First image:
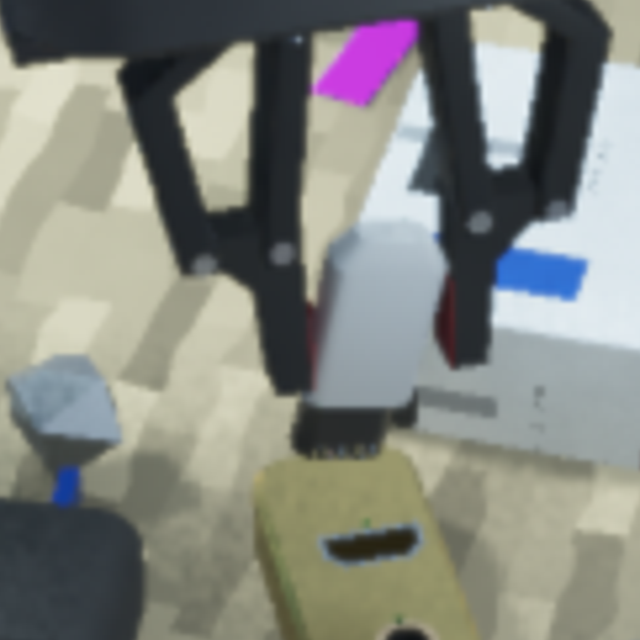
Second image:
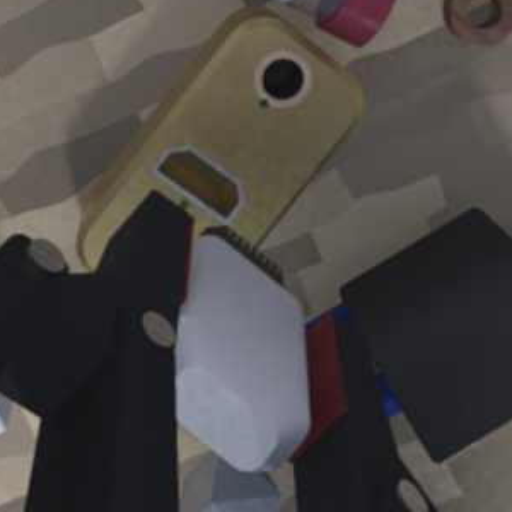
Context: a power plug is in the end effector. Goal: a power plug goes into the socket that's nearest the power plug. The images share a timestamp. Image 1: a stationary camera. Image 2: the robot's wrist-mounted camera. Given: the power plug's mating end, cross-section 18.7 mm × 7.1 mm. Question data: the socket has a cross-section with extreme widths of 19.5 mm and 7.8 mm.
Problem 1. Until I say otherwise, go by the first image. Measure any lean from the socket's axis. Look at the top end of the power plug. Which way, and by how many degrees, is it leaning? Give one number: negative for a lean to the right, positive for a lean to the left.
-11°

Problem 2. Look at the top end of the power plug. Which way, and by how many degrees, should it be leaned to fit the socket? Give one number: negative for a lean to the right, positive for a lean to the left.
+11°

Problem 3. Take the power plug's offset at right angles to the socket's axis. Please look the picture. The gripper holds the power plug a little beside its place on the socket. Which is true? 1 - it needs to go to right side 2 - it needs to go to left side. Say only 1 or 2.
1

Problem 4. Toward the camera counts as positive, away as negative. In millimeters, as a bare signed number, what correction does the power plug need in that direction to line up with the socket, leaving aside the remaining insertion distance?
-1.0

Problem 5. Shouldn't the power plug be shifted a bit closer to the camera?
No

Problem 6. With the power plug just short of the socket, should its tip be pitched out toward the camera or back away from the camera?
Back away from the camera

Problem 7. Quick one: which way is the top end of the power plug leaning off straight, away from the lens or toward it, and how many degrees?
Away from the lens, 4°
